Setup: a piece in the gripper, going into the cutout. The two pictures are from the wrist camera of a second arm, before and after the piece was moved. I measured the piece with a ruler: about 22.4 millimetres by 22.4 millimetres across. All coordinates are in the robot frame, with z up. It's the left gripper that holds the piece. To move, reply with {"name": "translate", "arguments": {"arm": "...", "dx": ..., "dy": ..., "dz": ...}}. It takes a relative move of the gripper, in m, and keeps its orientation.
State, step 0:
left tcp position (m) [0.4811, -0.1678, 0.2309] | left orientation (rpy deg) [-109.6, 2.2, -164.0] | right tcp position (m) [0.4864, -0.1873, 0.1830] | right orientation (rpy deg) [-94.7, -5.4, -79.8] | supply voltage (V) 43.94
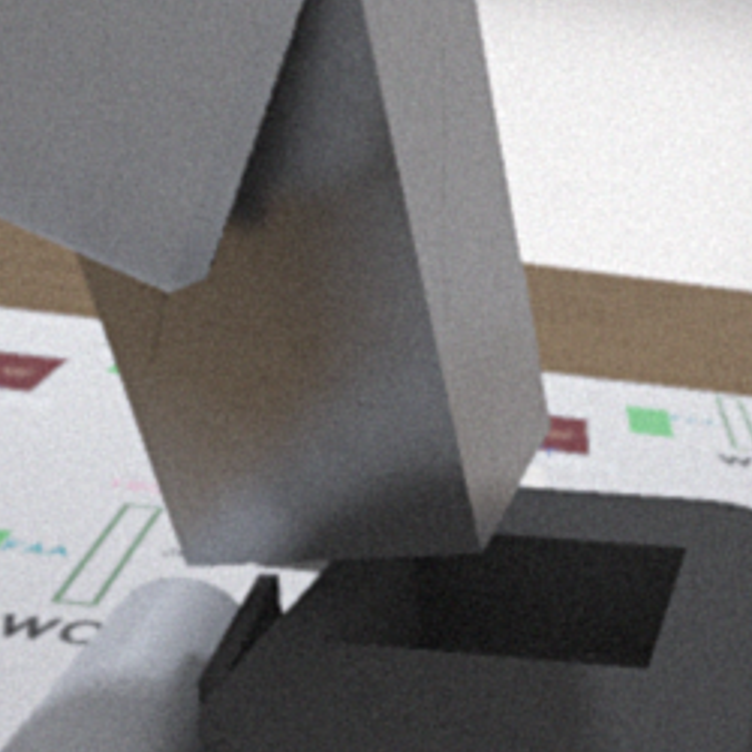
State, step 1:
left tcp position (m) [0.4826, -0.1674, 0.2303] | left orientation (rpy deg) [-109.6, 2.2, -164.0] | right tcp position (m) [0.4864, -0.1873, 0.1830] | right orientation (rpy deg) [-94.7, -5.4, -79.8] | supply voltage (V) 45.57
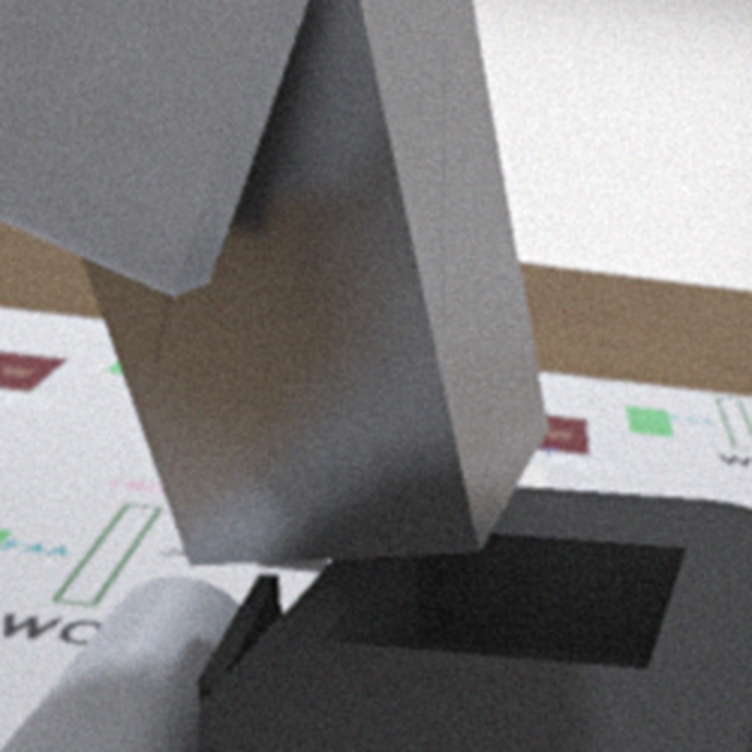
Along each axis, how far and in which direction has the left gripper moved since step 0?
[0.0015, 0.0004, -0.0006]
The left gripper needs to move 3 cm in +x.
{"name": "translate", "arguments": {"arm": "left", "dx": 0.0300, "dy": 0.0000, "dz": 0.0000}}
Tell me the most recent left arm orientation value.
[-109.6, 2.2, -164.0]
